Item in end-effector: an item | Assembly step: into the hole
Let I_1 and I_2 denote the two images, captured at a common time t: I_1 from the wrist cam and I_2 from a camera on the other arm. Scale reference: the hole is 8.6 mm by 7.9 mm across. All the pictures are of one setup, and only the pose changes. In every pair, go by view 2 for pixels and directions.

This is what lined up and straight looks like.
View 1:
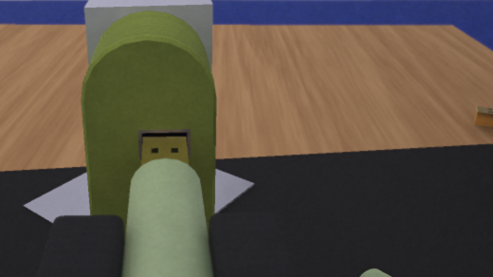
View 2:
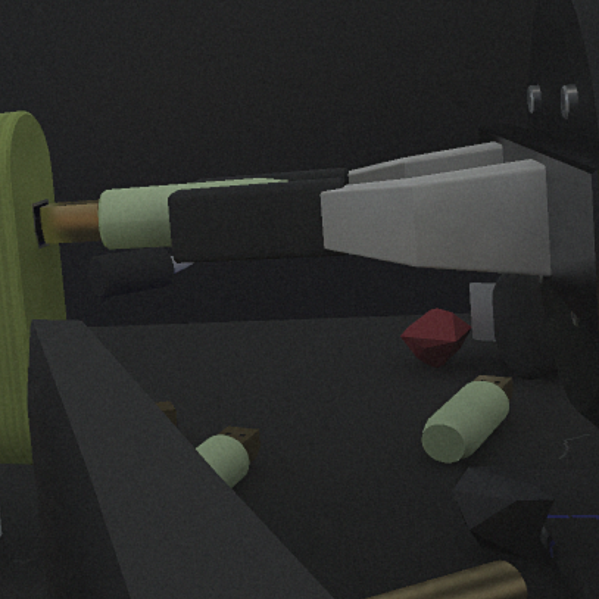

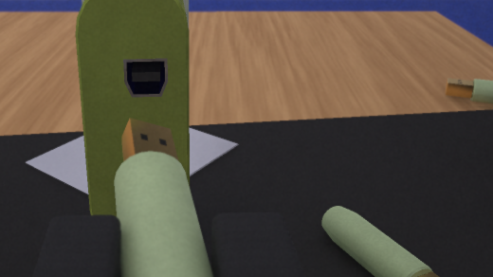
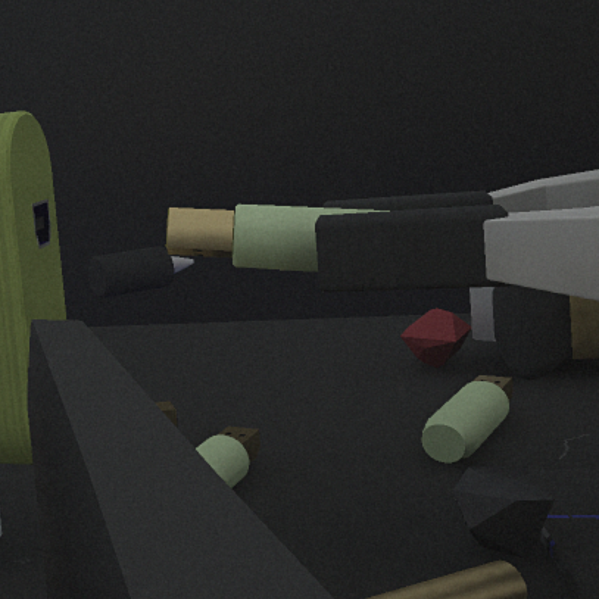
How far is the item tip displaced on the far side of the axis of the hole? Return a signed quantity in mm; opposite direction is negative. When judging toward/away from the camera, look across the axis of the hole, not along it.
0
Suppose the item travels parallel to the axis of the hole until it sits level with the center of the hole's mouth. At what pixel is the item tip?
[43, 239]

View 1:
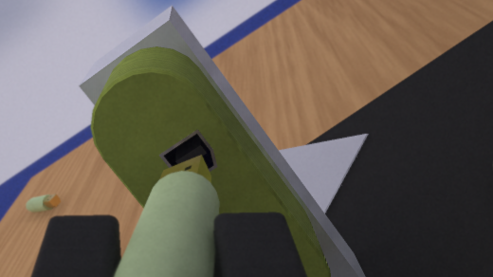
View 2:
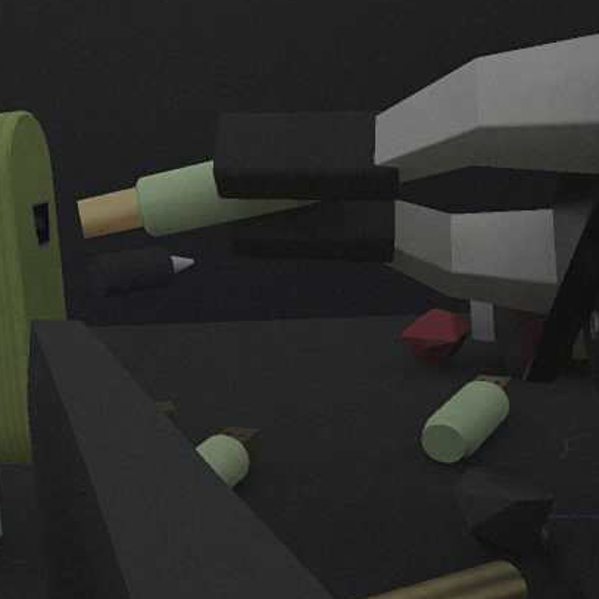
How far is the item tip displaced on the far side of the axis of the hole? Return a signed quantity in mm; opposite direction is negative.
0
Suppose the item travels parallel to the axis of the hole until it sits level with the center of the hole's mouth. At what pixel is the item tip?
[41, 223]

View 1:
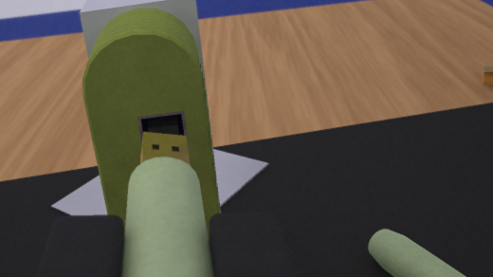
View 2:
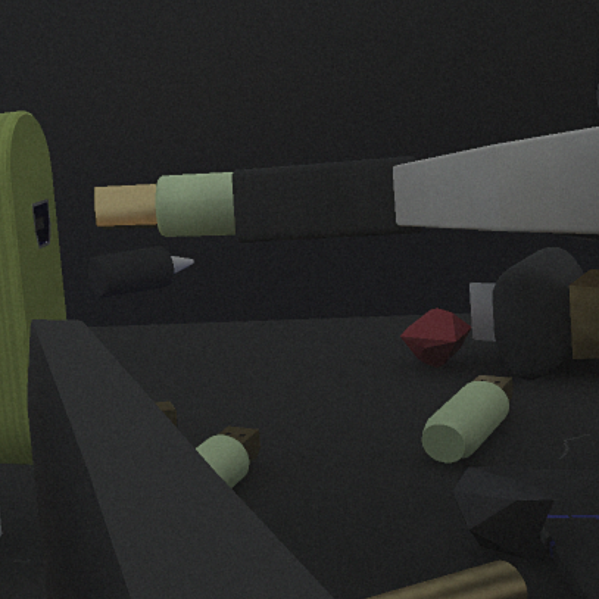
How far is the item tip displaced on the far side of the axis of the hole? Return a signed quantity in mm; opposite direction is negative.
0
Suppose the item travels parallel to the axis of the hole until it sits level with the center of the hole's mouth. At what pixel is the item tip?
[41, 213]
